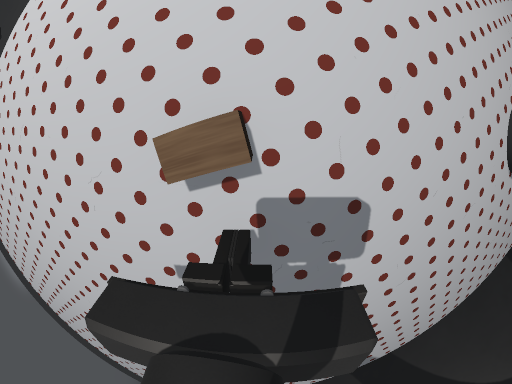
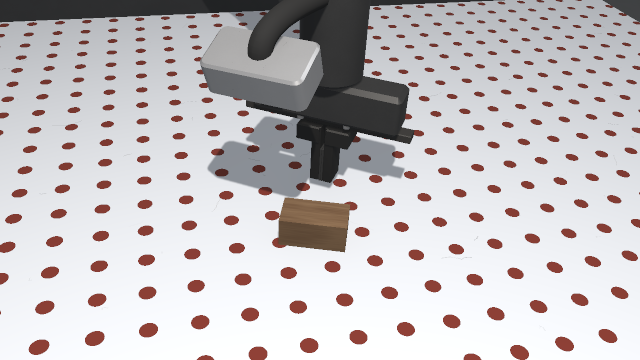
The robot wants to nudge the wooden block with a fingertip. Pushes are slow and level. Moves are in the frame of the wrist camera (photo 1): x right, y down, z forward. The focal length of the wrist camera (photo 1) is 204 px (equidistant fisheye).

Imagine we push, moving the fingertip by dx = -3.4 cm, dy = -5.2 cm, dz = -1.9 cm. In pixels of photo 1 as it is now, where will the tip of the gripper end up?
(173, 155)

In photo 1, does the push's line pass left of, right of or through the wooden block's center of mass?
Left of it

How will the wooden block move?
It slides, and turns clockwise by about 45° (seen from above).

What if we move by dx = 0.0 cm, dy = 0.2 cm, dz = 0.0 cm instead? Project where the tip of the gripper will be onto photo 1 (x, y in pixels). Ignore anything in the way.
(237, 245)
